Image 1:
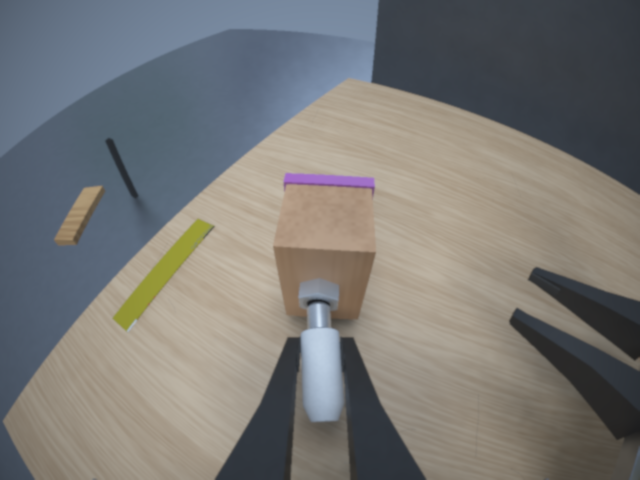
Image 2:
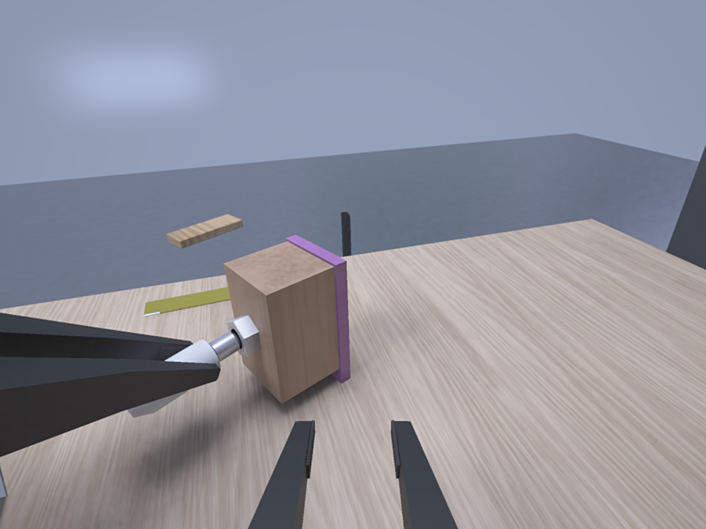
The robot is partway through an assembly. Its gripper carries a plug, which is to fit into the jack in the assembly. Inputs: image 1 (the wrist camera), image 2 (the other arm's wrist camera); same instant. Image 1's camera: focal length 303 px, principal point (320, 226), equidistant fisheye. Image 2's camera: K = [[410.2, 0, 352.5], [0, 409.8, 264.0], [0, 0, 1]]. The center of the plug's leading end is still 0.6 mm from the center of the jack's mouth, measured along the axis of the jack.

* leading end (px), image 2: (235, 339)
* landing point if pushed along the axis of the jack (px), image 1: (318, 304)
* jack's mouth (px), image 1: (318, 304)
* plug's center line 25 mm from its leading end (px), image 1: (321, 358)
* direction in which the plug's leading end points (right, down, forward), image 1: [-0.05, -0.78, 0.62]
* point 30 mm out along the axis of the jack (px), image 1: (313, 367)
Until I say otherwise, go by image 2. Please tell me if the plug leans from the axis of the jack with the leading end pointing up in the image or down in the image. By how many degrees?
6 deg up
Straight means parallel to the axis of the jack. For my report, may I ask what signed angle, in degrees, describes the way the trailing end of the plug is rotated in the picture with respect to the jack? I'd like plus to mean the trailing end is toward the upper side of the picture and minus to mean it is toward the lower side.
-6°
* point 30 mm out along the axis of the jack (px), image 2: (175, 367)
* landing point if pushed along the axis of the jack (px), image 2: (236, 338)
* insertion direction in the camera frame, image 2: [0.75, -0.32, 0.58]
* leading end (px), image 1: (318, 305)
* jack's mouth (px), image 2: (236, 338)
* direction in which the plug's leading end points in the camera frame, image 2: [0.67, -0.41, 0.63]
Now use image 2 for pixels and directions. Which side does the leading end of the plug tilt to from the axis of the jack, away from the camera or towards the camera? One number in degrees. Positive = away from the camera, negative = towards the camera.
+4
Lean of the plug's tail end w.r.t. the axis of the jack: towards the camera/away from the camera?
towards
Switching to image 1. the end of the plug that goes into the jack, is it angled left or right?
left
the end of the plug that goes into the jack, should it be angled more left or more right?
right
